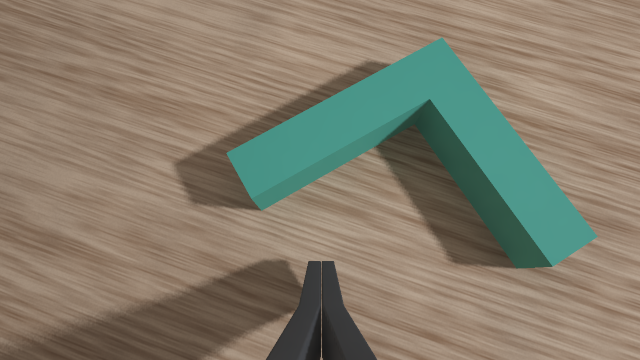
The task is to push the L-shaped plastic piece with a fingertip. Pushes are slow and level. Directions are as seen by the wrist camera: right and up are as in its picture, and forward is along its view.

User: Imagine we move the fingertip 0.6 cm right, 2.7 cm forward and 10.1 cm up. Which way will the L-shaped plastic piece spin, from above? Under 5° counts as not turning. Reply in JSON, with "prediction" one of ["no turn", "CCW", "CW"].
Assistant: {"prediction": "CW"}
